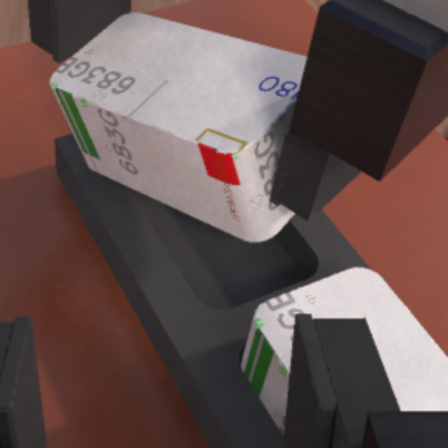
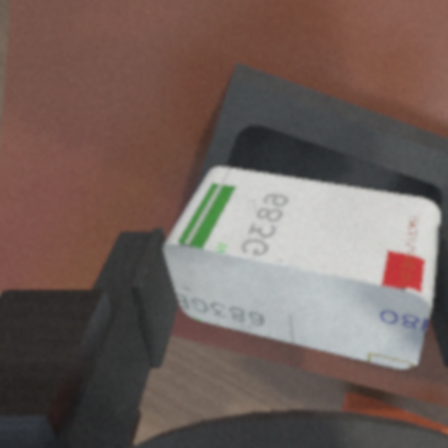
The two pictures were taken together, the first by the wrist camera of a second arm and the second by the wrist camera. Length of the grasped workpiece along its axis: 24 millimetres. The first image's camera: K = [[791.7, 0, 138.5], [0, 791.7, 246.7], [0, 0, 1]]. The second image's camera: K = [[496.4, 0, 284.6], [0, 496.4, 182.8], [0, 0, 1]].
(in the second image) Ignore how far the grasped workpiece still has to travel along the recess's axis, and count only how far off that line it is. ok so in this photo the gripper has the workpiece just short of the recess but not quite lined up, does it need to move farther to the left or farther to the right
farther to the right

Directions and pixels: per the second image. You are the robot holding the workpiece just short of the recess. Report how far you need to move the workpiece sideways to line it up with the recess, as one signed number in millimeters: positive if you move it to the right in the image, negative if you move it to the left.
+2.9 mm

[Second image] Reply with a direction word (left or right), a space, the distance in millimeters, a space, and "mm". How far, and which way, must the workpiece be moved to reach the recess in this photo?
right 2.9 mm

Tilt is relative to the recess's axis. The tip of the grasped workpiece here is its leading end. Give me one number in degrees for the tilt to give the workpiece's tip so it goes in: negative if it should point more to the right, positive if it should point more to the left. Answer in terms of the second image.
+17°

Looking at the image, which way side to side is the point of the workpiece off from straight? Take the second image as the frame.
Right

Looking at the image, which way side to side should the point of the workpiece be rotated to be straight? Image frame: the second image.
Left

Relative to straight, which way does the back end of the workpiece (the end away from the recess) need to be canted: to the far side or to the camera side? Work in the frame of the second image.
Camera side

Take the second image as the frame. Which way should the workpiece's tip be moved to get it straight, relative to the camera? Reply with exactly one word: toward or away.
away

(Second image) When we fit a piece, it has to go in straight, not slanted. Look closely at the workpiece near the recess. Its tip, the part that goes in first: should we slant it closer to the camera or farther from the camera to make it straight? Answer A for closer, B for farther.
B

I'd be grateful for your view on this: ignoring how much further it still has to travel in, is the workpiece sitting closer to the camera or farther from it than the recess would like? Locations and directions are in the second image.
closer

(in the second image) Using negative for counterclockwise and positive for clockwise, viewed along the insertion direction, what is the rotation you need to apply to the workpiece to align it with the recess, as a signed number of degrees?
+22°

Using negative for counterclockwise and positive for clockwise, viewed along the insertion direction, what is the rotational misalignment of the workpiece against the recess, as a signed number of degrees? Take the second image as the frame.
-22°
